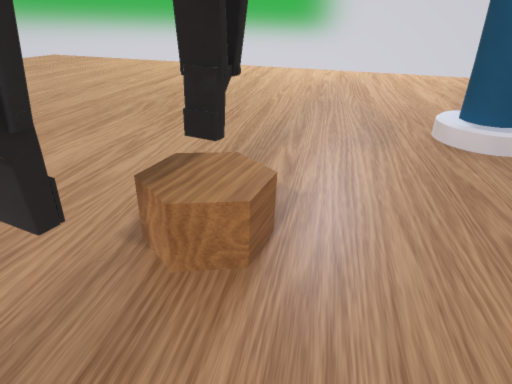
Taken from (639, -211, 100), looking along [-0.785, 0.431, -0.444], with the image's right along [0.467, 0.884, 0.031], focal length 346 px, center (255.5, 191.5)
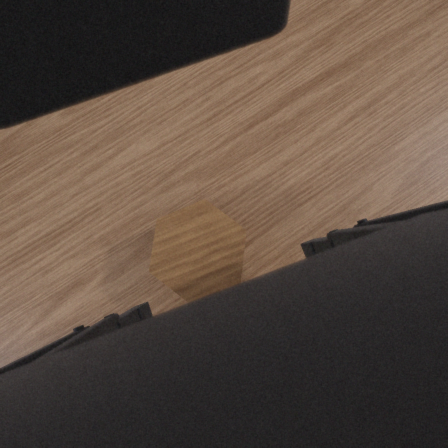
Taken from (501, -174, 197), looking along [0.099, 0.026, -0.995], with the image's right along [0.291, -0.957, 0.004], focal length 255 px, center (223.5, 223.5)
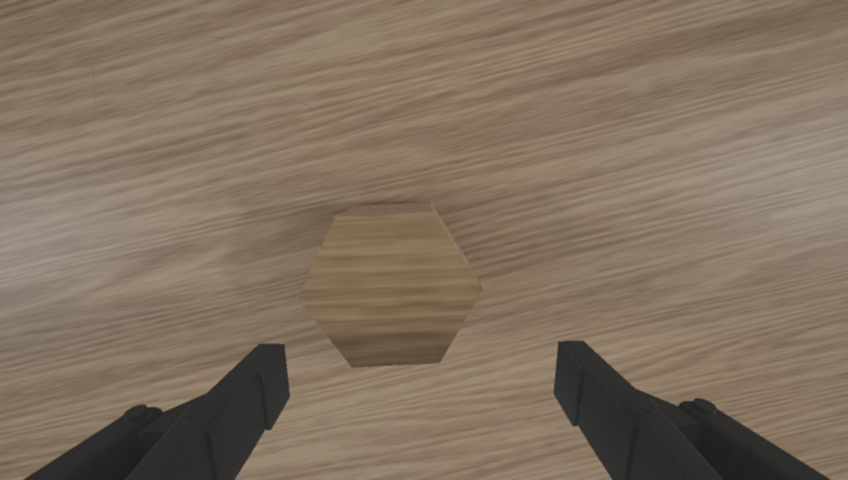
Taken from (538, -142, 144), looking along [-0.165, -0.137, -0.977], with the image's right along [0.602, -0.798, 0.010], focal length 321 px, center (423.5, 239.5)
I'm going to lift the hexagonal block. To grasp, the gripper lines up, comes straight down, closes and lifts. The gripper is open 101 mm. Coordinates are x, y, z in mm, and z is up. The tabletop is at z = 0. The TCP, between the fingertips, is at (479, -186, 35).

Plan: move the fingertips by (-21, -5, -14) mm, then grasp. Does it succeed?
No
